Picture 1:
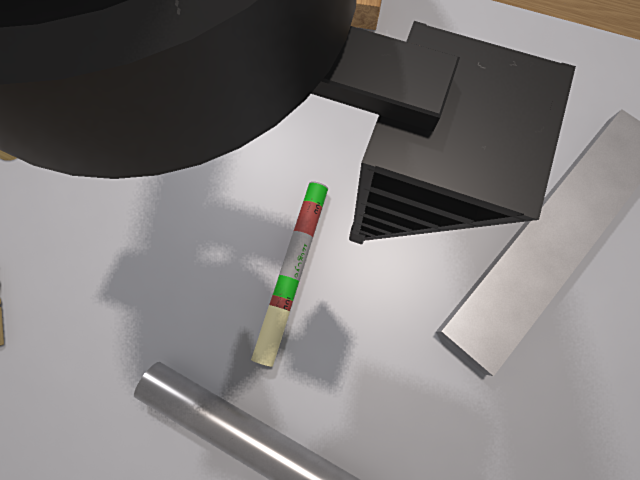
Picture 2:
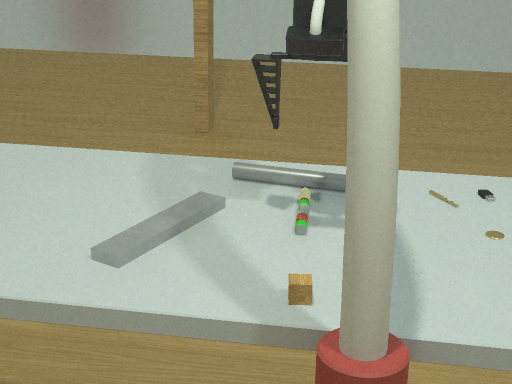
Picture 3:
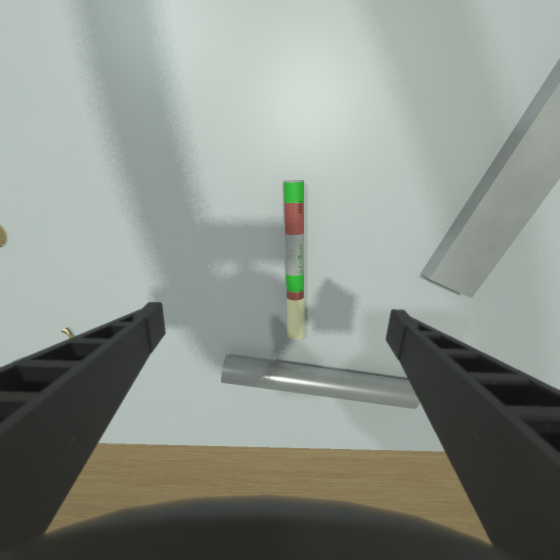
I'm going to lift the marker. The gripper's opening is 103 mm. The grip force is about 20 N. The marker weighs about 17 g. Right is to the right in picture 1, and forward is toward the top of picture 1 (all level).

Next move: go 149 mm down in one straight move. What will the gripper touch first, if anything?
The table
